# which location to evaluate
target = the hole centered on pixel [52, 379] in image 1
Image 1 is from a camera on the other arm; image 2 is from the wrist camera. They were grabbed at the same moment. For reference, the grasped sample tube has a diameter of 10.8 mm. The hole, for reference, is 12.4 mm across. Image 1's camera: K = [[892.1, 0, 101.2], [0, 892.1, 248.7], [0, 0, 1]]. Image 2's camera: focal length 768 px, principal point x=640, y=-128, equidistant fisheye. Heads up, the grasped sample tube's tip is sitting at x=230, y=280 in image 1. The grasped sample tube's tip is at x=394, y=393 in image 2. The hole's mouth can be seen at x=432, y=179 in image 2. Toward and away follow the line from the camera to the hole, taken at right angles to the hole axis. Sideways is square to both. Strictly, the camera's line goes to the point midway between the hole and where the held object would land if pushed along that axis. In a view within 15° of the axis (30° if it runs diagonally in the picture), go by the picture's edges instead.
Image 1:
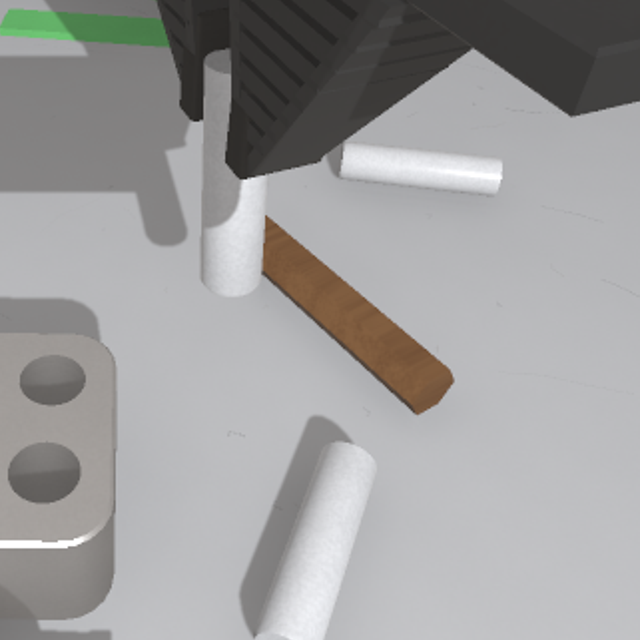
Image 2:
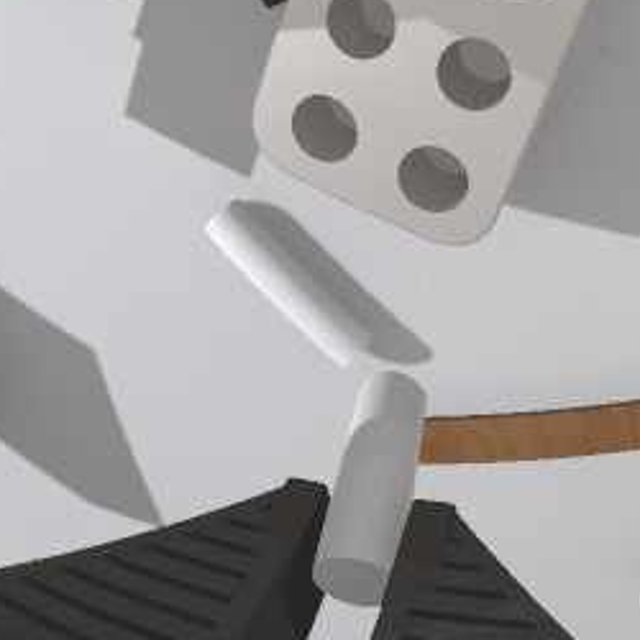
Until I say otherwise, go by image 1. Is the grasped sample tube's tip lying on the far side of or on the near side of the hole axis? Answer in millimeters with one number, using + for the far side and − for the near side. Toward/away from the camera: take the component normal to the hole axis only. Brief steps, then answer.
Image 1: leading end at x=230, y=280, hole at x=52, y=379
Image 2: leading end at x=394, y=393, hole at x=432, y=179
Let g be the gap along the axis, d the offset away from image 1's camera, and s the offset to the right in image 1
s ≈ 31.9 mm
In image 1 it looks 15.1 mm out along the axis: 0.66 g + 0.74 d - 0.11 s = 15.1
In image 2 it looks 12.2 mm across the axis (right is positive): 0.99 d + 0.12 s = 12.2
Solving: g = 18.7 mm, d = 8.5 mm
Answer: 8.5
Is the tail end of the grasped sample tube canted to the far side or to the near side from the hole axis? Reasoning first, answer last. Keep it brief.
If it were straight, the grasped sample tube would be seen about 48° from end-on
It's seen about 53° from end-on
Its tail end leans 53 - 48 = 5° to the far side, so its leading end points to the near side
Answer: far side
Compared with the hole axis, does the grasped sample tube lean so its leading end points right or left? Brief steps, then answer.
Leading end at x=230, y=280
20 mm back along its center line: x=234, y=183
If it were straight, that would be at x=240, y=190
The difference has a component of 5.1 px left
At about 6.09 px/mm, that's 5.1 / 6.09 = 0.8 mm
Its tail end leans asin(0.8 / 20) = 2° that way, so its leading end points right
Answer: right
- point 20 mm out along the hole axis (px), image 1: x=47, y=302
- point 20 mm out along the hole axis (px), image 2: x=403, y=229
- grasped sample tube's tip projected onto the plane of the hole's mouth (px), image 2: x=419, y=335
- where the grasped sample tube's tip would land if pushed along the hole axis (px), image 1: x=222, y=351
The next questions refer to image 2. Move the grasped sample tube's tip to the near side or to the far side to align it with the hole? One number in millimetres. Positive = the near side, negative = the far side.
31.6
